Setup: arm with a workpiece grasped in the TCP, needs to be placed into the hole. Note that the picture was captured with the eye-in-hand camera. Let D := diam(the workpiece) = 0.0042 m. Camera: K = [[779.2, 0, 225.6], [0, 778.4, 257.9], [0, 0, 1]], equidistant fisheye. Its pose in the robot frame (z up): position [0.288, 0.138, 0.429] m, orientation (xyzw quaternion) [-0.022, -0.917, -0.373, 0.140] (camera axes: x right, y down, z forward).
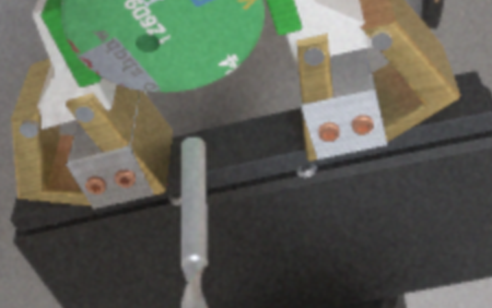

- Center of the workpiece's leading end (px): [193, 143]
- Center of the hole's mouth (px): [147, 43]
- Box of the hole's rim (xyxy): [135, 33, 160, 52]
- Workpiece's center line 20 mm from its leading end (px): [193, 232]
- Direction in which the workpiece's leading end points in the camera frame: [-0.03, -0.83, 0.56]
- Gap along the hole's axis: 29.1 mm
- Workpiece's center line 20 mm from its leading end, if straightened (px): [195, 232]
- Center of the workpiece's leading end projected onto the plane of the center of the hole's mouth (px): [190, 41]
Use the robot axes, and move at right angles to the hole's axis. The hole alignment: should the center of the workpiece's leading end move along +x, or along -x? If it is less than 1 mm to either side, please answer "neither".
+x
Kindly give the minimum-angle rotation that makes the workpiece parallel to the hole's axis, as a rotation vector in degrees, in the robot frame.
[0, -1, 0]
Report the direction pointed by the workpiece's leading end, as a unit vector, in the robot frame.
[-0.23, -0.20, -0.95]
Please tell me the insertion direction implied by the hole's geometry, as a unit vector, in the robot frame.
[-0.21, -0.20, -0.96]
